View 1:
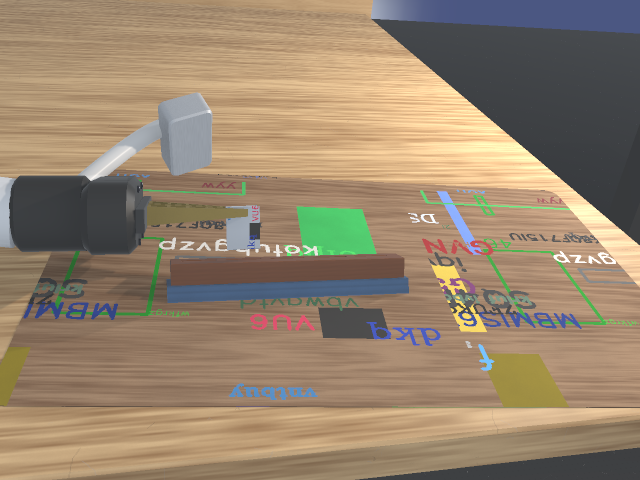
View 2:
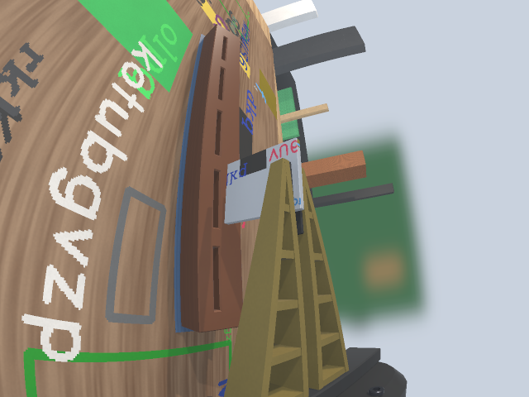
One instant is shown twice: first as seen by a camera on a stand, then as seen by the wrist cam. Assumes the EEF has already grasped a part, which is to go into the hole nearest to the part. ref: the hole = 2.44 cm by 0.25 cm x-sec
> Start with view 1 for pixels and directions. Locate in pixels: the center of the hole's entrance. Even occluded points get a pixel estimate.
(243, 259)
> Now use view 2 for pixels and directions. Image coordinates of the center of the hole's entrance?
(216, 198)
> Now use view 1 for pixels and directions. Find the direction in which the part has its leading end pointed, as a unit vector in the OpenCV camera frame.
[-0.01, 0.96, 0.28]
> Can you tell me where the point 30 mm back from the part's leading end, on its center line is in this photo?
(242, 208)
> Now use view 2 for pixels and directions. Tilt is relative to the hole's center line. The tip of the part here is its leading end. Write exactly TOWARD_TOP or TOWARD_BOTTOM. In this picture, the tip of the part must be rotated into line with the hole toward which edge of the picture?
TOWARD_BOTTOM
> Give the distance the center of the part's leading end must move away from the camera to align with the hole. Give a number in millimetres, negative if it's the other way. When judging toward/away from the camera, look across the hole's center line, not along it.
0
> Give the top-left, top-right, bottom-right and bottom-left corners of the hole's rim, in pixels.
(215, 170), (219, 171), (219, 227), (213, 227)
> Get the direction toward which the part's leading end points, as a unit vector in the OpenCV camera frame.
[-0.78, 0.23, 0.59]
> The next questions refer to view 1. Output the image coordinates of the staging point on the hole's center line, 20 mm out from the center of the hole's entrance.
(243, 231)
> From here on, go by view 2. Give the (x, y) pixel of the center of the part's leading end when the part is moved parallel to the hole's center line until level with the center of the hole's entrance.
(216, 198)
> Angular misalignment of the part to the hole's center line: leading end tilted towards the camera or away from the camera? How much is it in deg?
towards, 5.2°
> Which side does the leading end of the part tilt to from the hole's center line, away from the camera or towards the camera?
towards
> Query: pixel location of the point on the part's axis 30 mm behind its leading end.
(294, 173)
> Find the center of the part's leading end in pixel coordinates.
(227, 193)
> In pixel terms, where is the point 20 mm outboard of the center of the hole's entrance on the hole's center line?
(249, 183)
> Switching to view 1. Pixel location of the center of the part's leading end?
(243, 249)
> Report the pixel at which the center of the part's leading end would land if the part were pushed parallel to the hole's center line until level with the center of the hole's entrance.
(243, 259)
